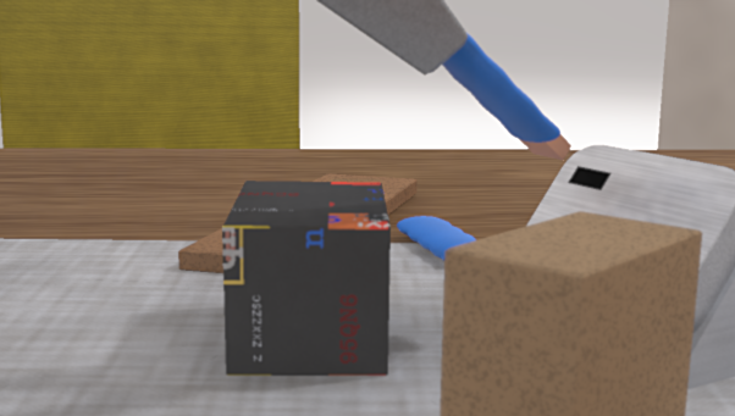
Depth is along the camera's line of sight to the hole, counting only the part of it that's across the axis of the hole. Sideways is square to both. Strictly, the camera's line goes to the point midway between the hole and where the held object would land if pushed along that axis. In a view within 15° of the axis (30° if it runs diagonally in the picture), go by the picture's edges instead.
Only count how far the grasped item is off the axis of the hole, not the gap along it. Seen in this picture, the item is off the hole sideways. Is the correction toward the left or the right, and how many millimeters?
Toward the right, 2 mm

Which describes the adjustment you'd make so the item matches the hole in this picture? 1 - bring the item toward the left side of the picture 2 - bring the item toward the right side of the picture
2

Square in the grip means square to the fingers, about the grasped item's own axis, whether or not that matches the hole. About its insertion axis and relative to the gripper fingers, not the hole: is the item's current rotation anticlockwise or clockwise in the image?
anticlockwise

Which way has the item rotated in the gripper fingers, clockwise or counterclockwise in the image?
Counterclockwise

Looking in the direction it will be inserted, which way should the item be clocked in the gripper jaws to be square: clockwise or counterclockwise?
Clockwise

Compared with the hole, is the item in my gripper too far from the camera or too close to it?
It's too far from the camera.
